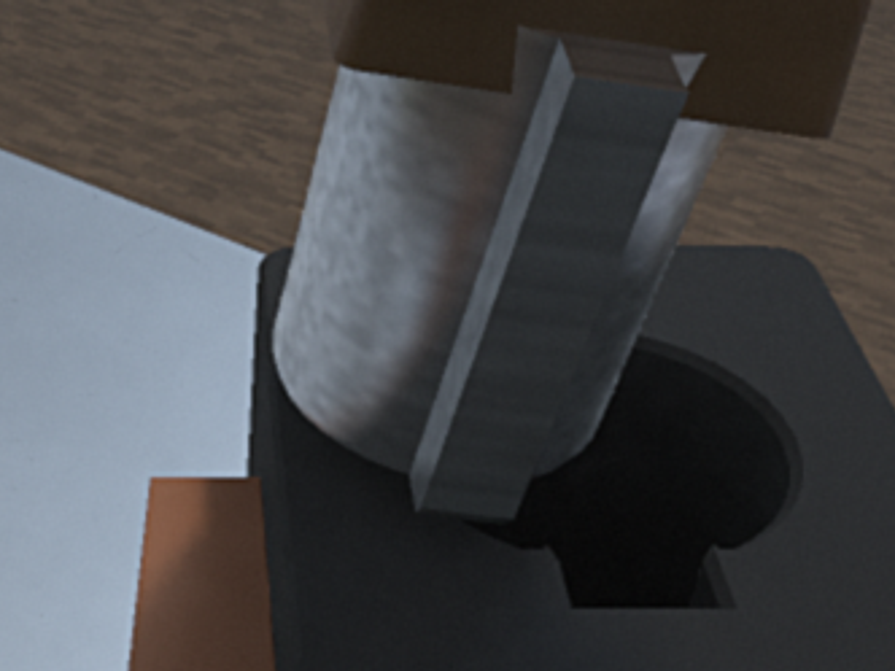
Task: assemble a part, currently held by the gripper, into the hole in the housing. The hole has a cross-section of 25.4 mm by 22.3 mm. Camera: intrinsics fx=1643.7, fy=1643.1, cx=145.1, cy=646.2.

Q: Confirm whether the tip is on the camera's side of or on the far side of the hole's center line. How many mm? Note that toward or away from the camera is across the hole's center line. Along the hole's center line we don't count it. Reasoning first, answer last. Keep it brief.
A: Tip at (432,381), hole at (594,436)
Gap along the axis ≈ 1.9 mm
Pushed straight in, it lands at (428,408)
Its miss has a component of 2.6 px away from the camera
Scale that way ≈ 9.94 px/mm
Offset = 2.6 / 9.94 = 0.3 mm
Answer: Far side, 0.3 mm
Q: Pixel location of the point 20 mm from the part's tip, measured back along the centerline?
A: (541,60)
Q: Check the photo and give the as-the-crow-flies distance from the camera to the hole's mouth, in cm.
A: 10.0 cm
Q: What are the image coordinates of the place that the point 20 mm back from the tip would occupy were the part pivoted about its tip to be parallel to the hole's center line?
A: (480,51)
